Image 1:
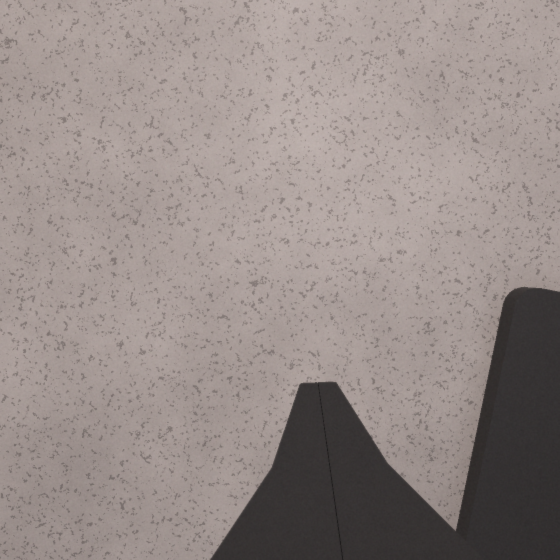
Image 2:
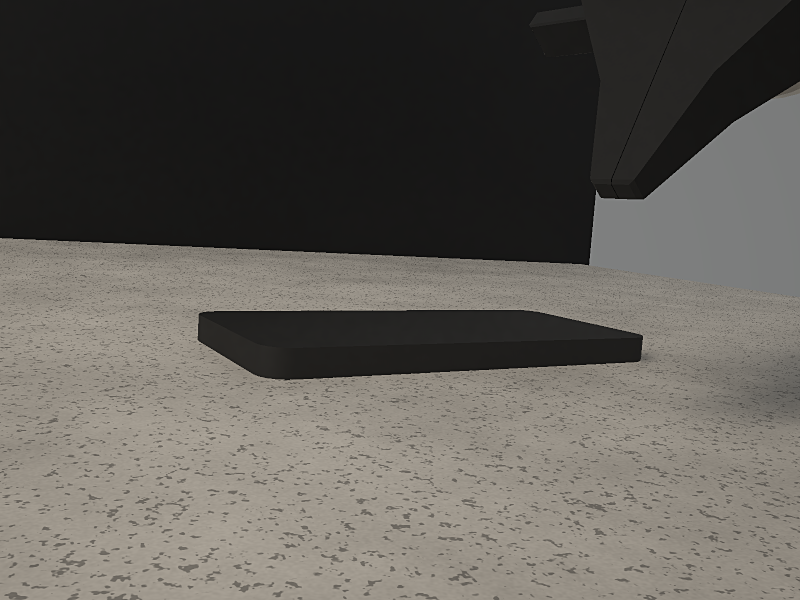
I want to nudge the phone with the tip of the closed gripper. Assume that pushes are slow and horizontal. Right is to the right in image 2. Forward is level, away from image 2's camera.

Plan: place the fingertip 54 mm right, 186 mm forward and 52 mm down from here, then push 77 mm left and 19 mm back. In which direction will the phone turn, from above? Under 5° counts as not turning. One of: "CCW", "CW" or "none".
CCW
